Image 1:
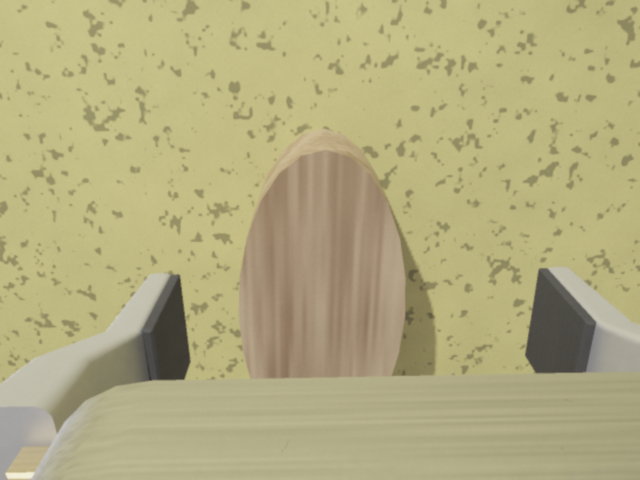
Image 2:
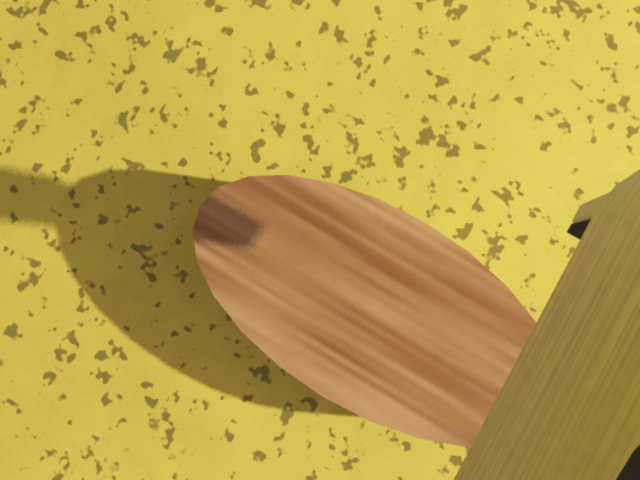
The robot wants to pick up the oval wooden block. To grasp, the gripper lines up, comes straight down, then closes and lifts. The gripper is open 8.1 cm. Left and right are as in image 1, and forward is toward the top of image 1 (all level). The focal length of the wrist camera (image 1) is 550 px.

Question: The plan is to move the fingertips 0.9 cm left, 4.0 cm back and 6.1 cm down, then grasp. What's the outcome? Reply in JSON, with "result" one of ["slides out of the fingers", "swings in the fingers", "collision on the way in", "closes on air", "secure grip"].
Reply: {"result": "secure grip"}

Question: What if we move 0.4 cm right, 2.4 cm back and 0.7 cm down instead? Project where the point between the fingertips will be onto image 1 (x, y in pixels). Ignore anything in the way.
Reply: [368, 382]

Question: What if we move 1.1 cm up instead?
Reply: [362, 341]
